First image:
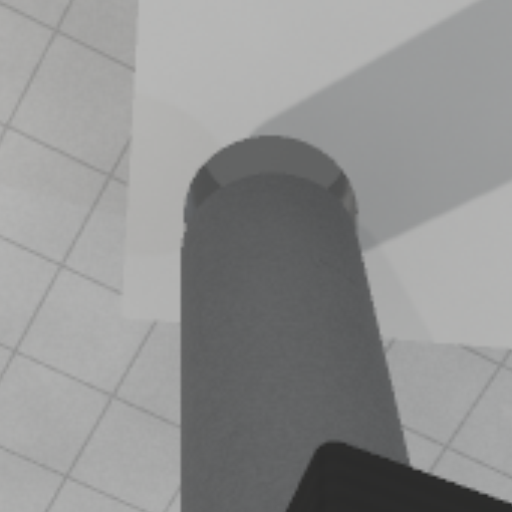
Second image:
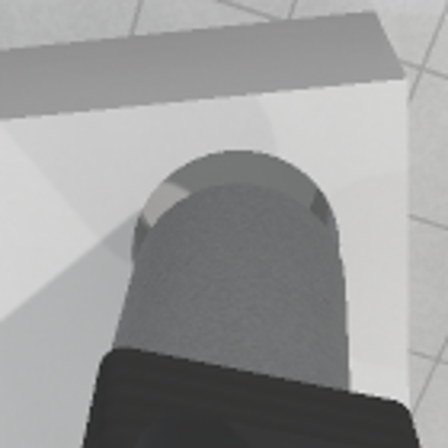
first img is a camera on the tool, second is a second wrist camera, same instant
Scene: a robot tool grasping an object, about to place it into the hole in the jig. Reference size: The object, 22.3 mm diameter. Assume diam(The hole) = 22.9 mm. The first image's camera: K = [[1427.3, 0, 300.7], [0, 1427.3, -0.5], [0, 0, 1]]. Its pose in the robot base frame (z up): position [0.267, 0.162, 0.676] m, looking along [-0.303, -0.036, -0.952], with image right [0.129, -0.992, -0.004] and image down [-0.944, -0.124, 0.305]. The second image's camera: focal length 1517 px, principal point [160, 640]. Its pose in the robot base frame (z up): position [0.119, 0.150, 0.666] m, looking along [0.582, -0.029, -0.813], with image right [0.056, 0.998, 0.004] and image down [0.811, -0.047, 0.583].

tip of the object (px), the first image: [270, 252]
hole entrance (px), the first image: [270, 215]
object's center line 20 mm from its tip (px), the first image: [280, 343]
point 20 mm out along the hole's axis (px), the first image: [266, 291]
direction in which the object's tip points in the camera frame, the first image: [-0.08, -0.34, 0.94]
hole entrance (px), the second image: [235, 254]
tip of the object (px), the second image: [238, 289]
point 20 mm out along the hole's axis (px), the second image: [244, 329]
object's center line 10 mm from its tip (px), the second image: [234, 326]
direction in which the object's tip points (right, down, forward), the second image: [0.08, -0.56, 0.82]
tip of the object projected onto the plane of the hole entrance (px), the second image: [234, 253]
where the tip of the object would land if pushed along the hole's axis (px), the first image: [272, 216]

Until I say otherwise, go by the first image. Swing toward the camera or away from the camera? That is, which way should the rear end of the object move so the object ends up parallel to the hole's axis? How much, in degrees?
toward, 2.1 degrees

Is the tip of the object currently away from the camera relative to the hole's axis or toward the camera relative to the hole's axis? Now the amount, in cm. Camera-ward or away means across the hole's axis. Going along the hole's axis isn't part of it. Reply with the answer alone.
away, 0.01 cm

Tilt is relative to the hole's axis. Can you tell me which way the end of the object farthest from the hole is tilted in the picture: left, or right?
Right

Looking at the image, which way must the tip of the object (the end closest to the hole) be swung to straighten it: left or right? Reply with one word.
right
